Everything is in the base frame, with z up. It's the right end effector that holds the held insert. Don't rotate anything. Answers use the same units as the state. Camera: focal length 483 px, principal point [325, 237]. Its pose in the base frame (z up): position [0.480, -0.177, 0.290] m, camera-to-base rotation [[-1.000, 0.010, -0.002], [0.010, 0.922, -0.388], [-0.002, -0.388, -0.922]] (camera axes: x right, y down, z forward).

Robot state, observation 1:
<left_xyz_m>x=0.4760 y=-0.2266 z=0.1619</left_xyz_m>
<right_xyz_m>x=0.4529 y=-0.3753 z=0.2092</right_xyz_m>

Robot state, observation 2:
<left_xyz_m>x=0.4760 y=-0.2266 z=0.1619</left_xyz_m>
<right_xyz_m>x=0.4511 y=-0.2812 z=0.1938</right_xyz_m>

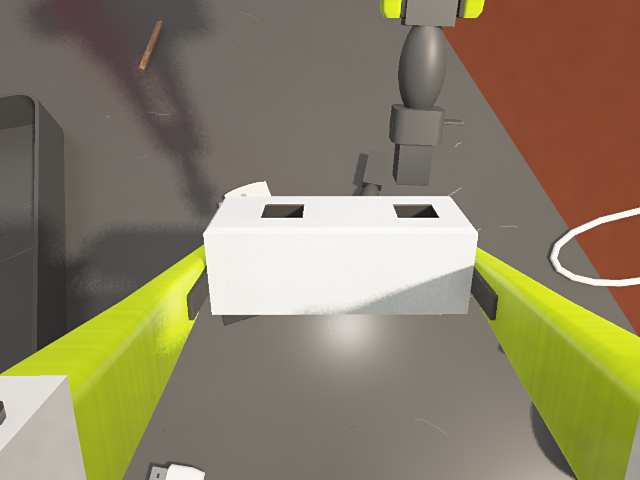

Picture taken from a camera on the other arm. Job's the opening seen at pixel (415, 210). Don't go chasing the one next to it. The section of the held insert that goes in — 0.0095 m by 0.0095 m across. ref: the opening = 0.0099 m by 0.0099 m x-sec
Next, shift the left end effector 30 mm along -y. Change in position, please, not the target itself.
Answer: x=0.0000 y=-0.0300 z=0.0000
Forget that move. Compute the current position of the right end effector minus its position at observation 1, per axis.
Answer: x=-0.0018 y=0.0941 z=-0.0154
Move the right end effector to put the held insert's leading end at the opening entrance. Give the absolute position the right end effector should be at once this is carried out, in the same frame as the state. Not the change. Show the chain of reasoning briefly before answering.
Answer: Now at x=0.4511 y=-0.2812 z=0.1938
Move by x=0.0028 y=0.0185 z=0.0176
x: 0.4511 + 0.0028 = 0.4539
y: -0.2812 + 0.0185 = -0.2627
z: 0.1938 + 0.0176 = 0.2114
Answer: x=0.4539 y=-0.2627 z=0.2114
